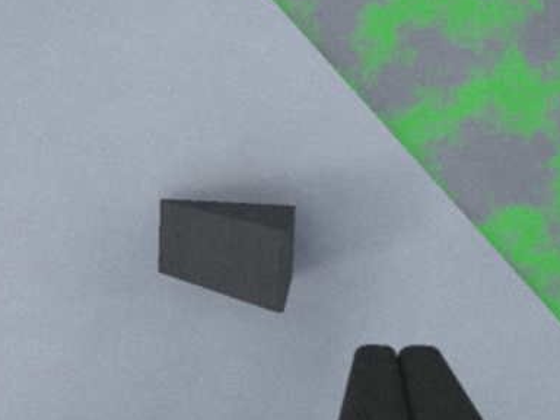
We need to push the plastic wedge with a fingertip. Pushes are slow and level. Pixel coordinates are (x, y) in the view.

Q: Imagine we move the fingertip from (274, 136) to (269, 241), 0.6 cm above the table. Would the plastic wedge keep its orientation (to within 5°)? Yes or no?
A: No
